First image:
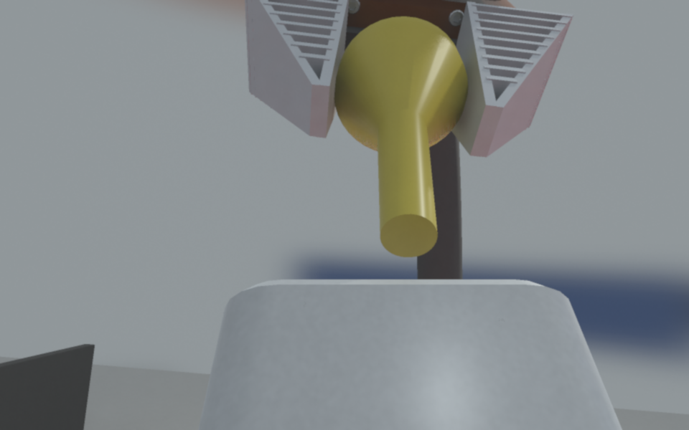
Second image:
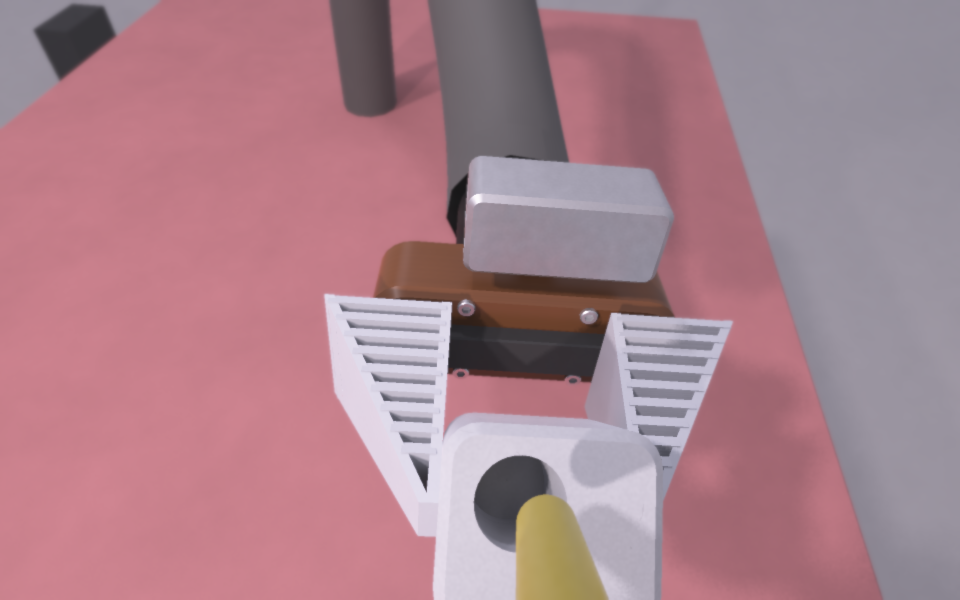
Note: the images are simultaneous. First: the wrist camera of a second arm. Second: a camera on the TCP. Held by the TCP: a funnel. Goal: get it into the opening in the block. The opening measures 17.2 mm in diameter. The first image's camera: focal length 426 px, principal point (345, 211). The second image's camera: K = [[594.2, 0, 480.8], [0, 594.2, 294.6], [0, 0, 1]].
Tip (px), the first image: (408, 236)
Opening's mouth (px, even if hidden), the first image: (434, 328)
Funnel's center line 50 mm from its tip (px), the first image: (400, 110)
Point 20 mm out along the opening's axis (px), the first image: (417, 220)
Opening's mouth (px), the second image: (520, 503)
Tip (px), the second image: (546, 524)
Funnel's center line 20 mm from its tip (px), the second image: (559, 591)
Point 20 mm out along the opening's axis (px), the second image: (537, 531)
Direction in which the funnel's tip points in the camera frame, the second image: [0.03, -0.03, 1.00]
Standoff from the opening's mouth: 16.3 mm
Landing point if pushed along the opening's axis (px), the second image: (531, 502)
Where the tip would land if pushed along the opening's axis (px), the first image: (420, 327)

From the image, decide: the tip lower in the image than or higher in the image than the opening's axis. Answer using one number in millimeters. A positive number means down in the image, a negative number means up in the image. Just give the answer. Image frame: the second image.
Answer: -0.1

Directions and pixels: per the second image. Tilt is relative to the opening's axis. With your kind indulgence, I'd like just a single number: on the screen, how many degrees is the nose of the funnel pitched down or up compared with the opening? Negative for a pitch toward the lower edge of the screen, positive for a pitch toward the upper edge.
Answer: +10°

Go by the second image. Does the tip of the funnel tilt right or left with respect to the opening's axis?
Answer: Right
